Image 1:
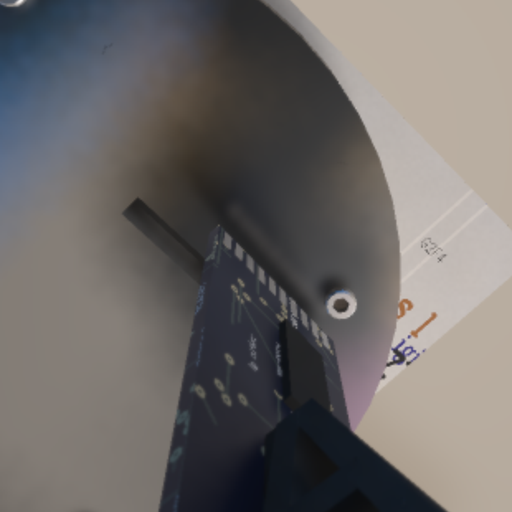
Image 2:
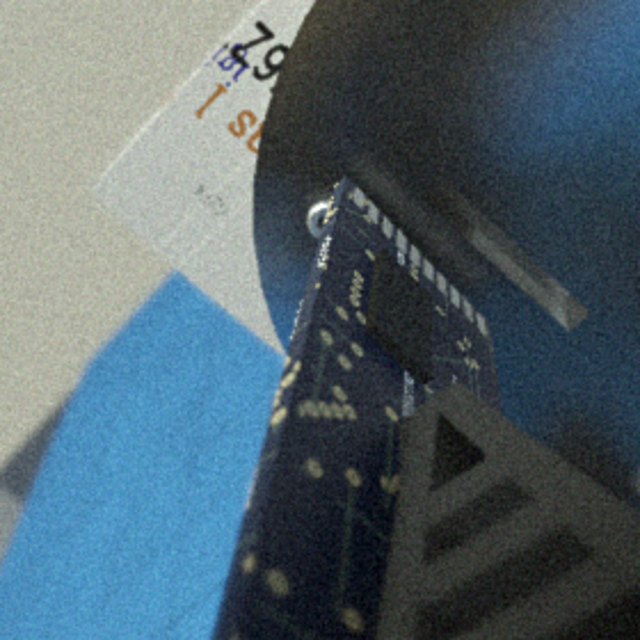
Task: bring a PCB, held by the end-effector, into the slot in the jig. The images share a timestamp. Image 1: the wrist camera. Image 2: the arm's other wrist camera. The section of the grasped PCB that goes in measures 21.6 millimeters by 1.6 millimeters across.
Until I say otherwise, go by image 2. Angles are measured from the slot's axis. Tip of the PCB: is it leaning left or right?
Right.

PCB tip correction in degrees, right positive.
-2

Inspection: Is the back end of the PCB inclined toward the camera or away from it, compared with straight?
The back end is inclined 3° toward the camera.

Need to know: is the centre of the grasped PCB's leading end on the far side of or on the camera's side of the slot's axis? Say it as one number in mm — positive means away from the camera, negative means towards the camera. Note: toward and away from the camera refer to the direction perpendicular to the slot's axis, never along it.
-3.5

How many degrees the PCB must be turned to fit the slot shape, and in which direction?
4° counterclockwise

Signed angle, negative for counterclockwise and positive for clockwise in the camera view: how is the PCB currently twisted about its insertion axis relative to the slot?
4°

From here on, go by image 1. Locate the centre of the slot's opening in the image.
(196, 266)

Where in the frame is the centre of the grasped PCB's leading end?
(273, 288)

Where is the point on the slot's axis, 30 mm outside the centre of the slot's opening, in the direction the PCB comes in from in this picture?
(149, 407)

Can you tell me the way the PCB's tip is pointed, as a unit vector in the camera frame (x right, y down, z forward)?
[-0.05, -0.25, 0.97]

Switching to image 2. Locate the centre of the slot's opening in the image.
(509, 258)

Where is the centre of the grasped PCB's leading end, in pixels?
(414, 257)

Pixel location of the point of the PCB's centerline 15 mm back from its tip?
(412, 332)

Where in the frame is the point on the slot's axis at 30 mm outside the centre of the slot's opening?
(561, 441)

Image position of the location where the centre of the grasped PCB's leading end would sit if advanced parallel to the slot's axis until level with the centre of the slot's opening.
(413, 245)

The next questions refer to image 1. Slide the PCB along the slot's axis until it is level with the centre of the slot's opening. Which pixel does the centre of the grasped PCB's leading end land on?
(273, 279)
